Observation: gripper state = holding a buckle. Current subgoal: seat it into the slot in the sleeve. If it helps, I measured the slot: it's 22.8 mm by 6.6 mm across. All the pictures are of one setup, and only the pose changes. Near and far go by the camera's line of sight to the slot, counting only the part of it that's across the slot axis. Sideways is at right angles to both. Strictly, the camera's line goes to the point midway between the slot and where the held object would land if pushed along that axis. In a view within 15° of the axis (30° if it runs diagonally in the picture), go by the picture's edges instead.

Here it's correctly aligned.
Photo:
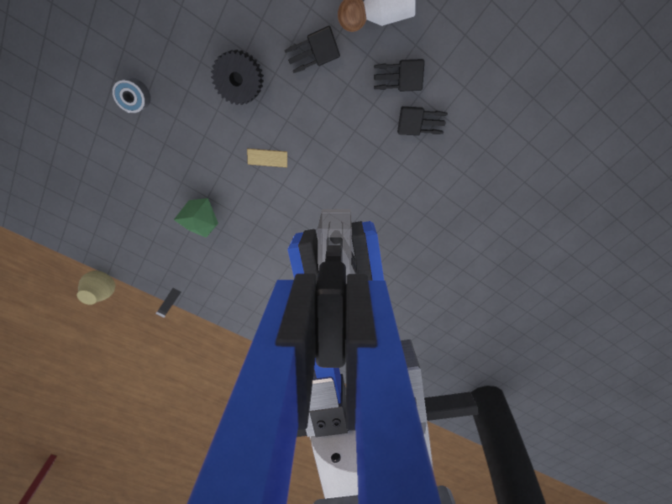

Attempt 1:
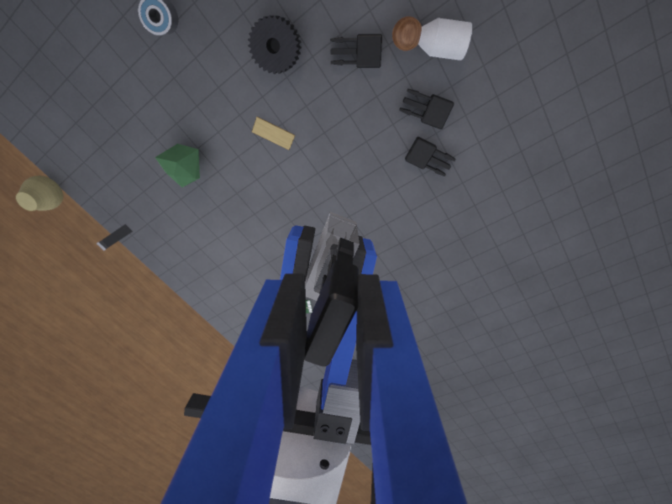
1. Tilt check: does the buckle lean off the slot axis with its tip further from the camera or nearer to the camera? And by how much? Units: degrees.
nearer, 6 degrees

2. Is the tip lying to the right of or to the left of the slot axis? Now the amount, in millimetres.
right, 2.9 mm

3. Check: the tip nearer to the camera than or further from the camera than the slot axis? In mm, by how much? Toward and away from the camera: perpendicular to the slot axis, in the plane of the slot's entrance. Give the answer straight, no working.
nearer, 5.7 mm

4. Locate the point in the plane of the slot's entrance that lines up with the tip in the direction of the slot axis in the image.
(337, 258)

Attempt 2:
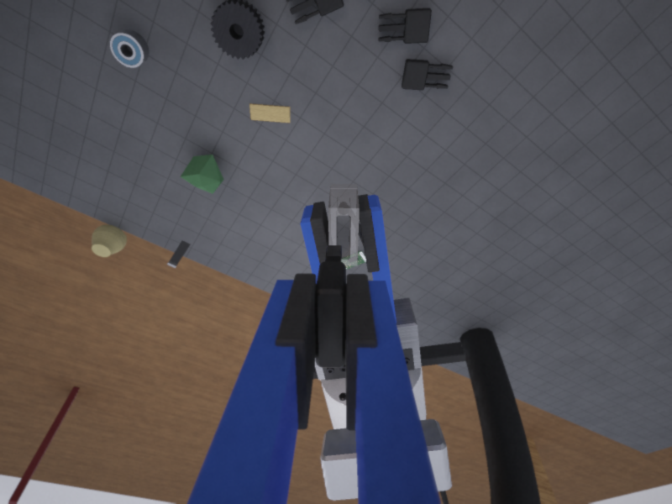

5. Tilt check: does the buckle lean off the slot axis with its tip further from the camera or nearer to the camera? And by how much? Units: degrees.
further, 9 degrees

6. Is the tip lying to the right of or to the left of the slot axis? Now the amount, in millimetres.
left, 3.7 mm

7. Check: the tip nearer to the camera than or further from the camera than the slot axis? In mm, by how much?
nearer, 0.1 mm

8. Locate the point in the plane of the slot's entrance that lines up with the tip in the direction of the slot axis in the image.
(335, 237)

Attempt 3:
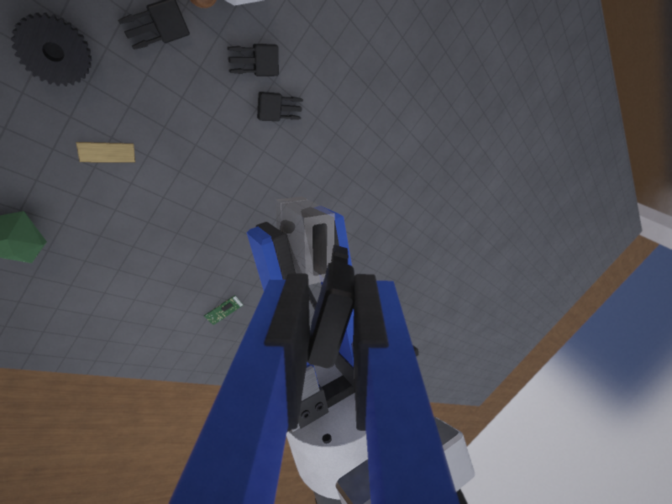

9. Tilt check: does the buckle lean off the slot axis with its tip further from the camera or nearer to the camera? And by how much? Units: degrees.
further, 24 degrees

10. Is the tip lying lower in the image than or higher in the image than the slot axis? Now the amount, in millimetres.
lower, 2.6 mm

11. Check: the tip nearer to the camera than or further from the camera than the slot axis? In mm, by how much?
further, 3.7 mm

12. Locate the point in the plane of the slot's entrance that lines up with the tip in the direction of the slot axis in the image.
(321, 259)
